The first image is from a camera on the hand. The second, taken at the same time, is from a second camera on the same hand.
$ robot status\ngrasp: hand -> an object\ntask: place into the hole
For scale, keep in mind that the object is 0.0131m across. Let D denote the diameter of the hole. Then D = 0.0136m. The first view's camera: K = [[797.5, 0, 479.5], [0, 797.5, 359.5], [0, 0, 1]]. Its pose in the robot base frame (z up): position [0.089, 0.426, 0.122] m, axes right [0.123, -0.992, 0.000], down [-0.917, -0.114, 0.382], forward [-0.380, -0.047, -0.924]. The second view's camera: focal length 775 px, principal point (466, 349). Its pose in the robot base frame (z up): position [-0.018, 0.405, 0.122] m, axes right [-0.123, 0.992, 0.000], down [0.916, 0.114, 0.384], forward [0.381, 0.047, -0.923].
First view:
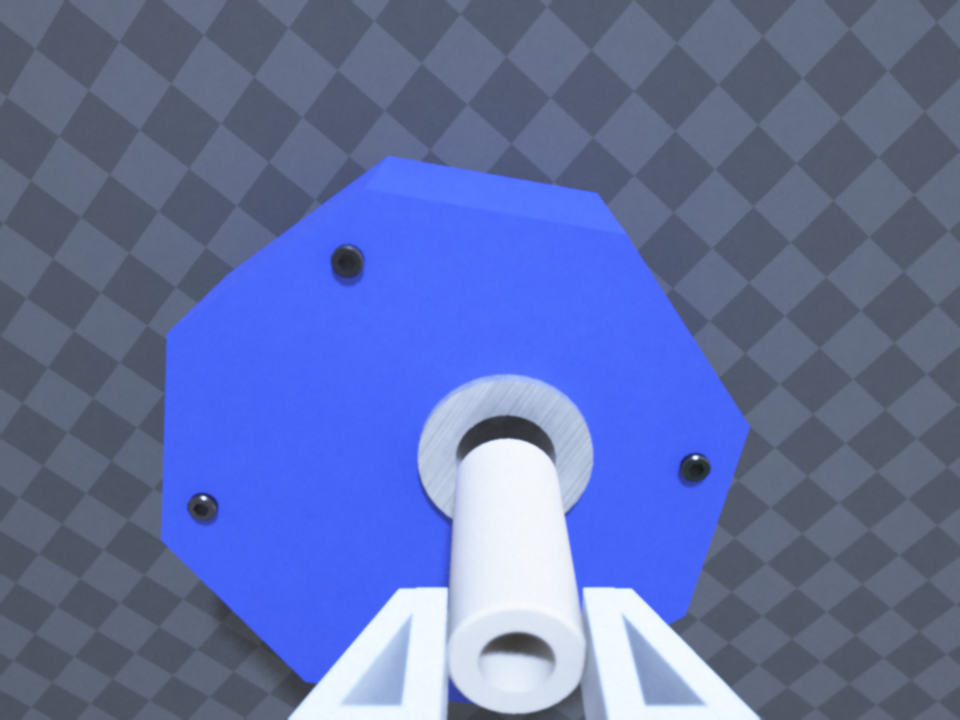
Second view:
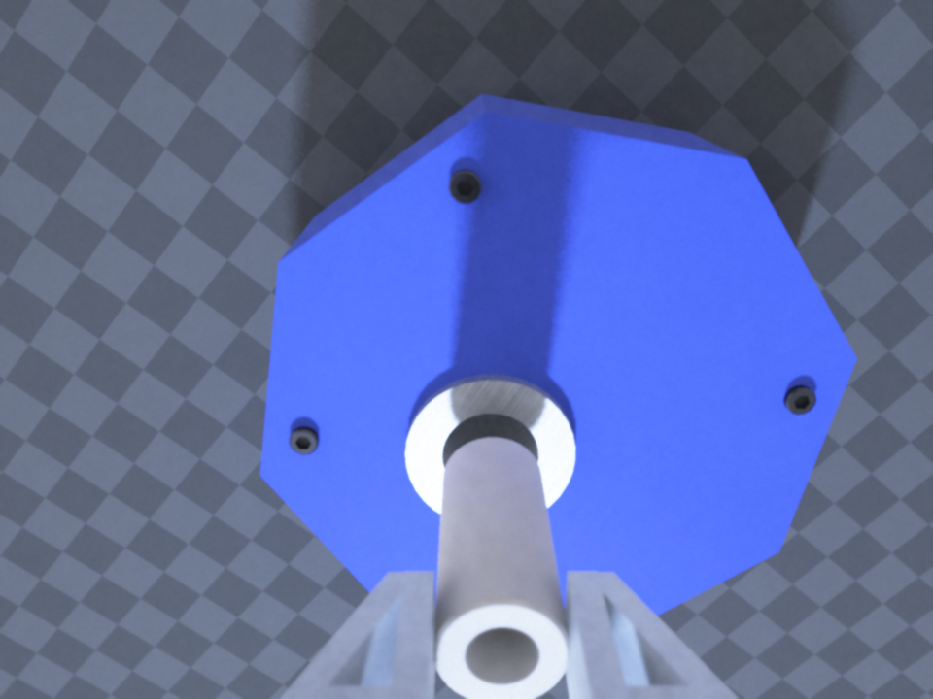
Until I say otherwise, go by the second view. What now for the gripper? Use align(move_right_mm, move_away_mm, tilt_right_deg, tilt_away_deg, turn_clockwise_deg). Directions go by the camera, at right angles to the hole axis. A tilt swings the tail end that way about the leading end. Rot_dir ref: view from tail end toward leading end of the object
align(-0.1, 0.0, 0, 0, 0)
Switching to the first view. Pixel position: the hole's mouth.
(505, 460)
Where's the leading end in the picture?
(506, 484)
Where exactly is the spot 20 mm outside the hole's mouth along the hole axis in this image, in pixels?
(510, 550)
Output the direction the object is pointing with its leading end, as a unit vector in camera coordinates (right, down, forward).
[0.00, -0.38, 0.92]
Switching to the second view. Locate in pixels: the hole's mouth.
(490, 456)
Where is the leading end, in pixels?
(492, 480)
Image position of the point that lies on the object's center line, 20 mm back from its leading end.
(497, 581)
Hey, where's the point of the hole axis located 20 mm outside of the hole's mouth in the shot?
(495, 545)
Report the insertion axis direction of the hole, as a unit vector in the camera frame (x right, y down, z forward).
[0.00, -0.38, 0.92]
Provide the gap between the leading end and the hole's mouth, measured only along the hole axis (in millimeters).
6.2
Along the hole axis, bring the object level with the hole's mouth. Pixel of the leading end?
(490, 456)
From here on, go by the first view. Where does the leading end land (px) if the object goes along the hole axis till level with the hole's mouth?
(505, 460)
